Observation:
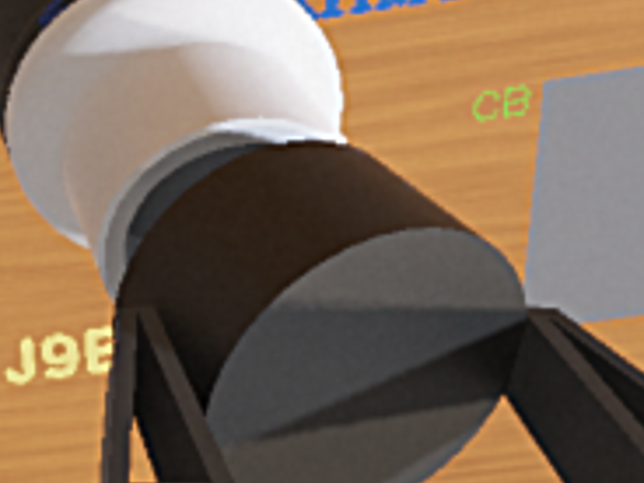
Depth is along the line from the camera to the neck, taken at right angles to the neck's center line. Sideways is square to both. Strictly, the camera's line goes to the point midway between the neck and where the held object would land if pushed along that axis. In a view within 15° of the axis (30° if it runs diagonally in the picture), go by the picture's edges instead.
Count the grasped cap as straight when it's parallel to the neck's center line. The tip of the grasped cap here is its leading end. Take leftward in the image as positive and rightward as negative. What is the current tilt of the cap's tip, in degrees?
13.6°
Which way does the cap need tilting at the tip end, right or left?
Right
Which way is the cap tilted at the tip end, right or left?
Left
